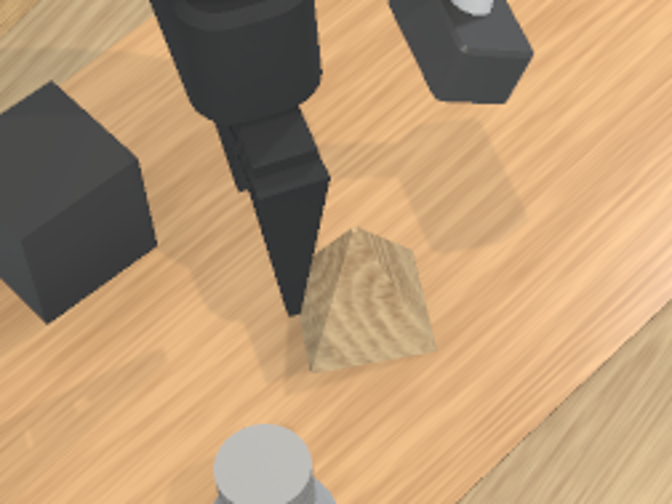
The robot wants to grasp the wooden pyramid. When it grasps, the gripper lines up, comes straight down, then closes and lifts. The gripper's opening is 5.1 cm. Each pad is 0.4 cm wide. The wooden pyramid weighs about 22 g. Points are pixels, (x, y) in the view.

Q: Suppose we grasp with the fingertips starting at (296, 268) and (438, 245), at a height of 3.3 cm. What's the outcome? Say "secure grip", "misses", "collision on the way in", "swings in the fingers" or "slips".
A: secure grip
